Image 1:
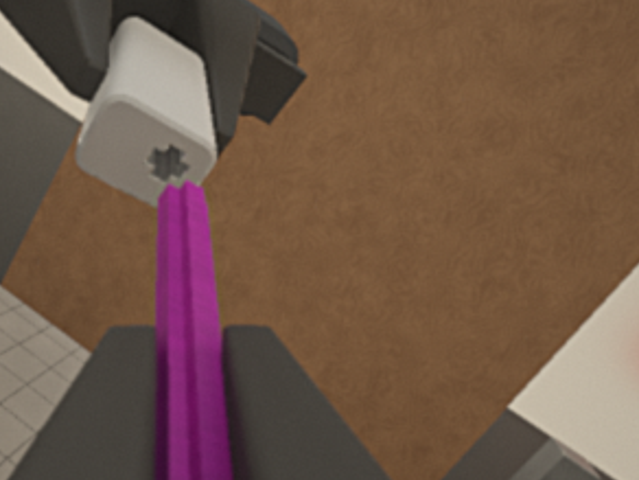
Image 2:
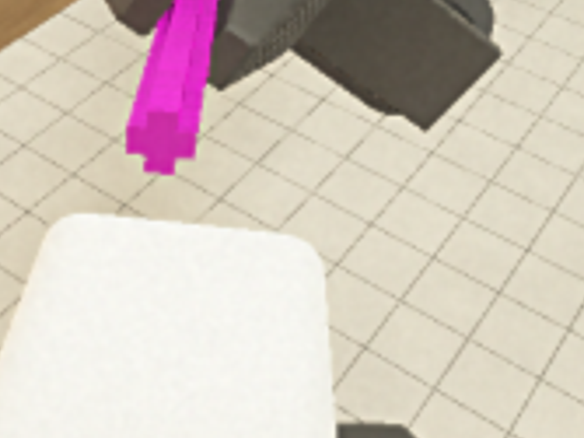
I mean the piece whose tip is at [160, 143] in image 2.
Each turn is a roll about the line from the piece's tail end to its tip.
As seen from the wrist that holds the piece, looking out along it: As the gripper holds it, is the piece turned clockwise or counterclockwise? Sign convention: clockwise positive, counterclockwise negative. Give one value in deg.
31
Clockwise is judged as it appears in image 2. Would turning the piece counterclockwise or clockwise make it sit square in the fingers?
clockwise
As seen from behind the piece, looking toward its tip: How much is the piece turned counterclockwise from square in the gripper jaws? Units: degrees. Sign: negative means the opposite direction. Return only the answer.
-31
